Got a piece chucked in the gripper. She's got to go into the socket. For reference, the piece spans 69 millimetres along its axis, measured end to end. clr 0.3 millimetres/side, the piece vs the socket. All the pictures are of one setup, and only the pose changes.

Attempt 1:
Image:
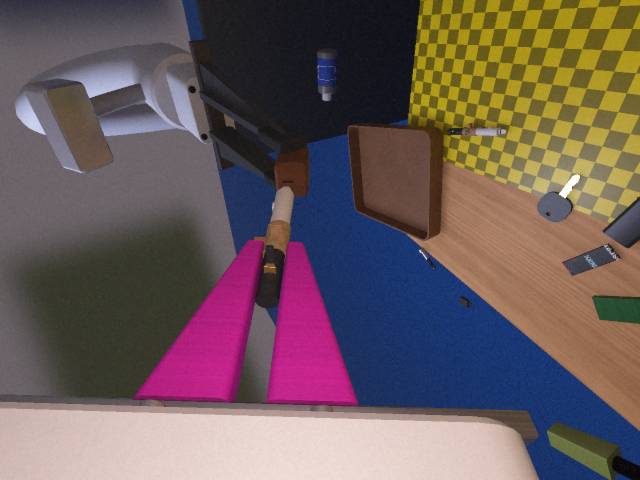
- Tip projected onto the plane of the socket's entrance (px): (287, 179)
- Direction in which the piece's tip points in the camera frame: [0.01, -0.65, 0.76]
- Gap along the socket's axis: 7.1 mm

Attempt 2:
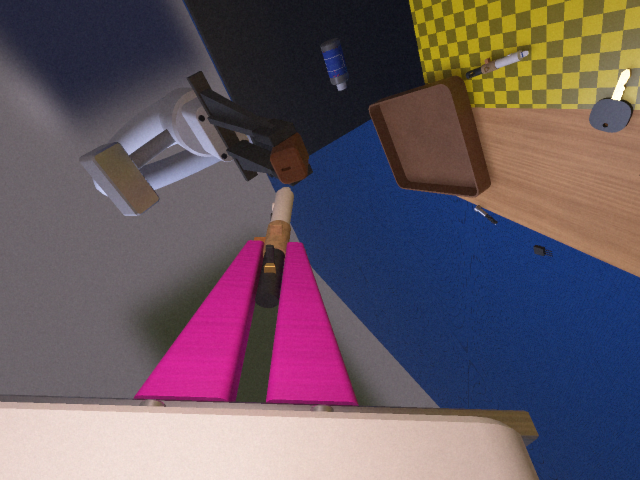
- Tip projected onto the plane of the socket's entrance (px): (290, 165)
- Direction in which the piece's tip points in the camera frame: [0.01, -0.65, 0.76]
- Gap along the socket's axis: 21.6 mm

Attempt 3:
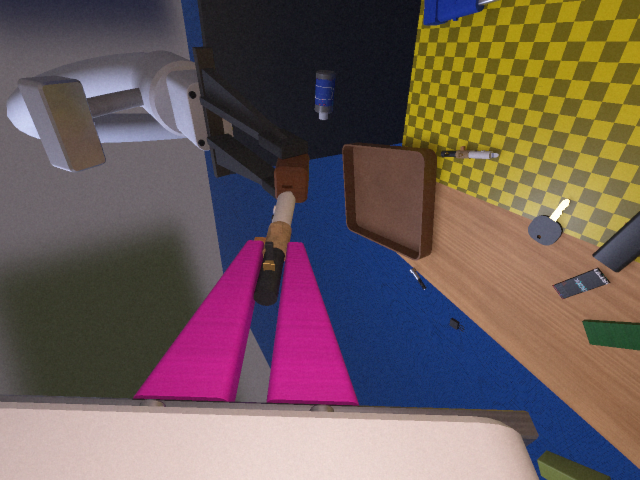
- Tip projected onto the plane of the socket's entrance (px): (288, 189)
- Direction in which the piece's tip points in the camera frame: [0.03, -0.60, 0.80]
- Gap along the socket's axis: 2.6 mm
